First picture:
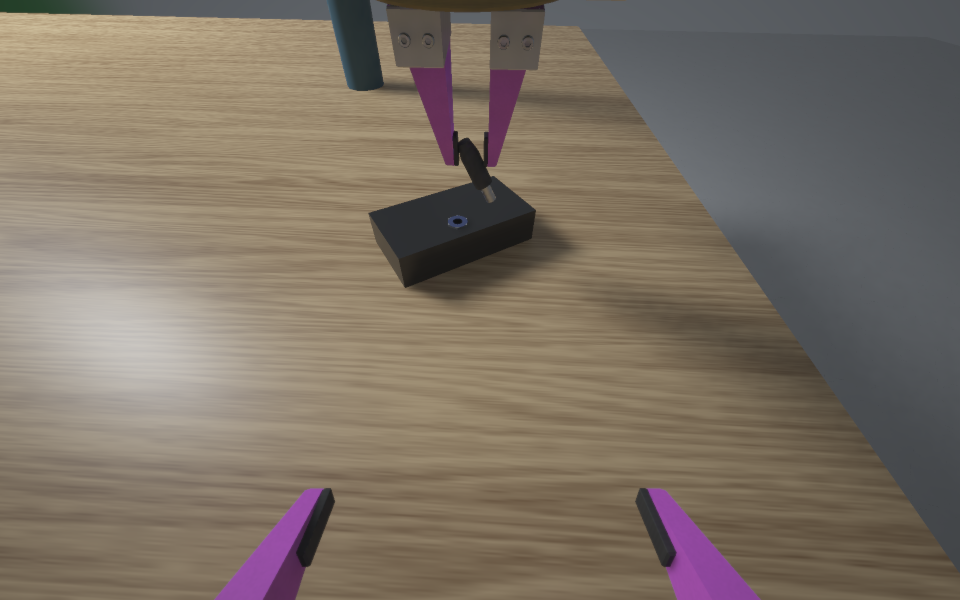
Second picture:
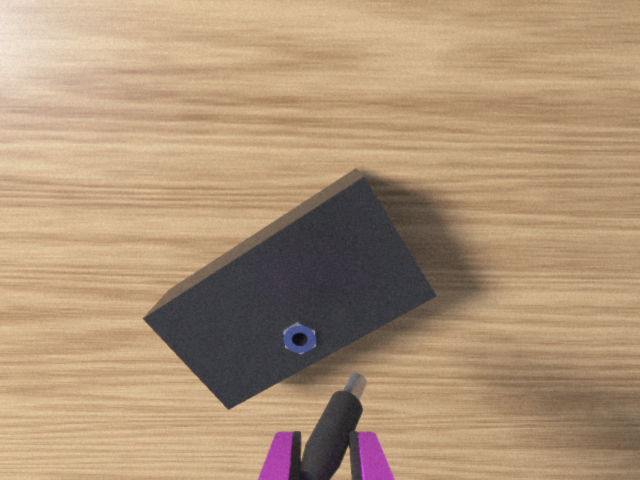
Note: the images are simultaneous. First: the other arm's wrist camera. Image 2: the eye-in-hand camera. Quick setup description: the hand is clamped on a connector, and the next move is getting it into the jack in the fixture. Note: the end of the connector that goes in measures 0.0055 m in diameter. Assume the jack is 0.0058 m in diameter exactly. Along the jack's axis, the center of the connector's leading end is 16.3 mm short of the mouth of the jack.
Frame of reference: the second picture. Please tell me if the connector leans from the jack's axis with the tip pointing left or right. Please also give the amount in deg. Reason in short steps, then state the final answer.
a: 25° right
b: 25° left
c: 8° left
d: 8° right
Tip at (359, 378)
30 mm back along its center line: (318, 462)
If it were straight, that would be at (373, 470)
The difference has a component of 53.7 px left
At about 4.28 px/mm, that's 53.7 / 4.28 = 12.5 mm
Its back end leans asin(12.5 / 30) = 25° that way, so its tip points right
=> a
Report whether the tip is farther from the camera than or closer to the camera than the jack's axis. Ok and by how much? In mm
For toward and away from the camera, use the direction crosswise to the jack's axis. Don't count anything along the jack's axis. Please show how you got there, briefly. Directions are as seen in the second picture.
The second picture: tip at (359, 378), jack at (299, 339)
The first picture: tip at (491, 200), jack at (457, 221)
Let g be the gap along the axis, d the offset away from the second picture's camera, and s the offset to the right in the second picture
s ≈ 19.3 mm
In the second picture it looks 10.3 mm out along the axis: 0.57 g + 0.81 d - 0.11 s = 10.3
In the first picture it looks 10.4 mm out along the axis: 0.82 g - 0.57 d - 0.04 s = 10.4
Solving: g = 16.3 mm, d = 3.9 mm
=> Farther, 3.9 mm
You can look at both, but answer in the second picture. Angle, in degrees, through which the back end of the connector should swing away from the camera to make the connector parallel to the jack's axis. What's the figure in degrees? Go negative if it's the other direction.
-1
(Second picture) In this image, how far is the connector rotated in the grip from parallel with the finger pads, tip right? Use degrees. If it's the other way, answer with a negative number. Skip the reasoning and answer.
25
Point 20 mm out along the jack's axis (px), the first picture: (456, 190)
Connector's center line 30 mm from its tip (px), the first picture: (467, 151)
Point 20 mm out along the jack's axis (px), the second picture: (296, 379)
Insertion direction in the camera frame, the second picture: [0.00, -0.32, 0.95]
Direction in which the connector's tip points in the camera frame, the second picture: [0.42, -0.32, 0.85]
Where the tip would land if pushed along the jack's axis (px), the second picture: (354, 346)
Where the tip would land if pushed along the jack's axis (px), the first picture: (490, 225)
